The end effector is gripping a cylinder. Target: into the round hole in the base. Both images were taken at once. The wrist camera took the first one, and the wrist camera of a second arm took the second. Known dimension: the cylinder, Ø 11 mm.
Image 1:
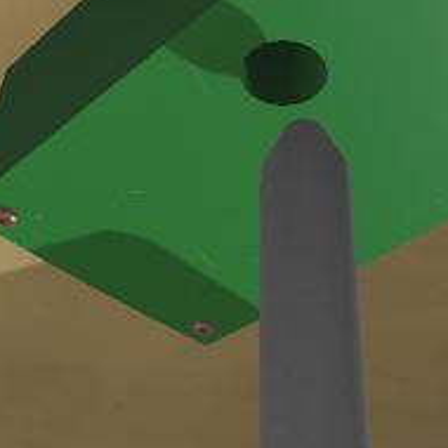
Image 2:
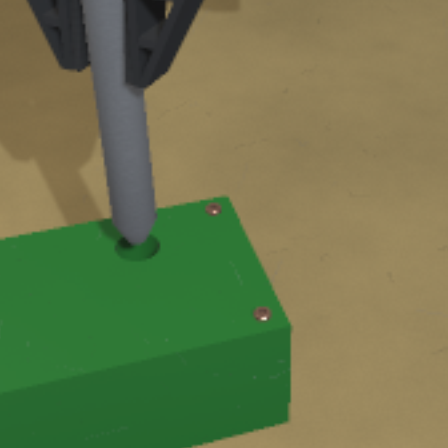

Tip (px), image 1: [303, 132]
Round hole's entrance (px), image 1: [283, 74]
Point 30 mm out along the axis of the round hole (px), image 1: [283, 263]
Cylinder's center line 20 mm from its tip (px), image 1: [307, 265]
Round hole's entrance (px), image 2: [137, 246]
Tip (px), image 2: [136, 237]
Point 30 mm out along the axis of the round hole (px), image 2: [129, 151]
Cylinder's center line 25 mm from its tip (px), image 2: [127, 159]
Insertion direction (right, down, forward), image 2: [-0.04, 0.80, 0.60]
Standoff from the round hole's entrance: 6.9 mm
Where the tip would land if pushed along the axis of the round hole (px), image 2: [138, 258]
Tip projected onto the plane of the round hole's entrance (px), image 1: [302, 95]
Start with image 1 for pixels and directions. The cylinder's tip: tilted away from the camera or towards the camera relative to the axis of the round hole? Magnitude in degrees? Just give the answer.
Towards, 3 degrees
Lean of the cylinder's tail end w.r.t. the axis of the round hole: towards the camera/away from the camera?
Away
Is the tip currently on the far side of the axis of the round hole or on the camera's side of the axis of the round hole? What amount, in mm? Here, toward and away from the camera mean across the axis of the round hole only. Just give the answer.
Far side, 3.8 mm
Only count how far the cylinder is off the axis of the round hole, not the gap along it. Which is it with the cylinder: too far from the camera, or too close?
Too far from the camera, 3.8 mm.
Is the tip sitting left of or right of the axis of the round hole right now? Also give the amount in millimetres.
Right, 2.5 mm
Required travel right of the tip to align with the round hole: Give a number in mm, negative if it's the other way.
-2.5
